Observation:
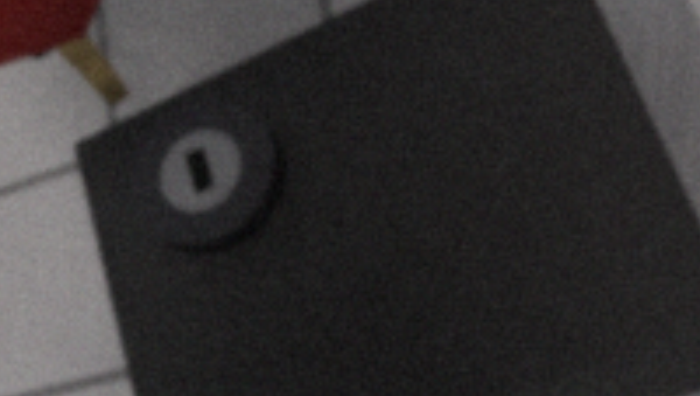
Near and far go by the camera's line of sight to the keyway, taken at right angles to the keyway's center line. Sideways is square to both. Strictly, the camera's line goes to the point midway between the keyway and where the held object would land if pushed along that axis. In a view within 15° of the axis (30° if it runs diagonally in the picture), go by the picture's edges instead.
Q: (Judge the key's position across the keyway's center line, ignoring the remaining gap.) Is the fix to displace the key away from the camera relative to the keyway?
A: Yes
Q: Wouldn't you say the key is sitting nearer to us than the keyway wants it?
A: Yes
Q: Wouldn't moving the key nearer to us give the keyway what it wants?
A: No
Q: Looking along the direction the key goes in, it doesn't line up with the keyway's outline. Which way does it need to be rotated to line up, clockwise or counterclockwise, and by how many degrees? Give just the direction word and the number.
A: clockwise 12
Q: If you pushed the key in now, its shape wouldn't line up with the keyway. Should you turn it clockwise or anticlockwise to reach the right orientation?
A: Turn it clockwise.
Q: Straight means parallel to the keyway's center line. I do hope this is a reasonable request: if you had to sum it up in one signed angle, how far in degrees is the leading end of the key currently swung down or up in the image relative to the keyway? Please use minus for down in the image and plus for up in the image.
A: -5°
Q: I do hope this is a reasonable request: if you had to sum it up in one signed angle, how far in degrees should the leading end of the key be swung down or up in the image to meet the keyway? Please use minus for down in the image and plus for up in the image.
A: +5°
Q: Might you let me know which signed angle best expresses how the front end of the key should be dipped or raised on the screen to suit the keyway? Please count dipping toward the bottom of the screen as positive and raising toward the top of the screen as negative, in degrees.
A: -5°
